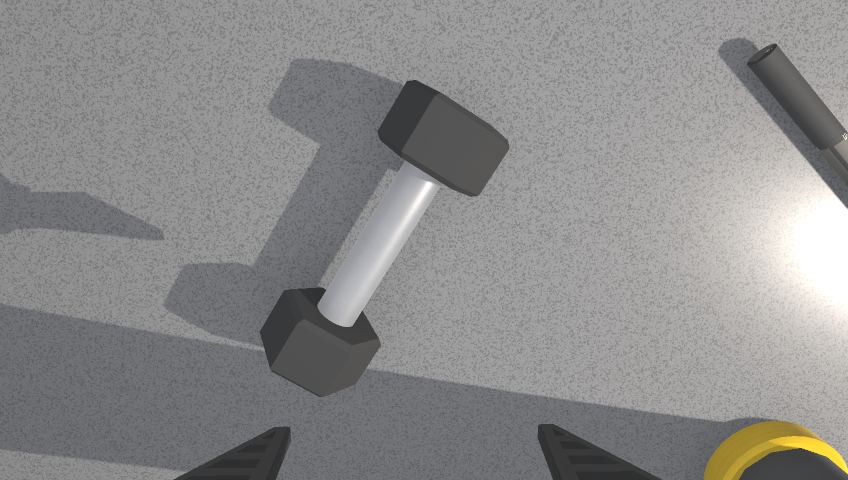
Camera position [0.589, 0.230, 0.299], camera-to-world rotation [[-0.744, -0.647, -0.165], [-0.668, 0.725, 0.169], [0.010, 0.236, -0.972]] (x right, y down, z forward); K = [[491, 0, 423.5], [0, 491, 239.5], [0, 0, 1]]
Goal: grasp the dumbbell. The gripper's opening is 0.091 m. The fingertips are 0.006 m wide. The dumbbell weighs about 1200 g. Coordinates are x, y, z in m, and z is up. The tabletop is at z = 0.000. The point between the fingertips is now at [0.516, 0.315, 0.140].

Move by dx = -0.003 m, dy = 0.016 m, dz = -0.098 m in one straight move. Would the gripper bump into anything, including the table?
Yes

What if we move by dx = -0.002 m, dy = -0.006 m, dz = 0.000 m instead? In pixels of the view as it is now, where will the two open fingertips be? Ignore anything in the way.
[305, 425] and [553, 422]

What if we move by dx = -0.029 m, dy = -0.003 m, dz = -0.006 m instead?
[358, 462] and [592, 459]

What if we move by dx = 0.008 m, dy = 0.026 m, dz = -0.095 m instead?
[292, 351] and [454, 350]

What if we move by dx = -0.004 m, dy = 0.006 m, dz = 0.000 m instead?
[289, 451] and [534, 448]

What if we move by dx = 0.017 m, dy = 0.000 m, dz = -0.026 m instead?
[273, 371] and [494, 369]

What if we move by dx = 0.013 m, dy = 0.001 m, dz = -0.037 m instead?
[286, 365] and [495, 363]
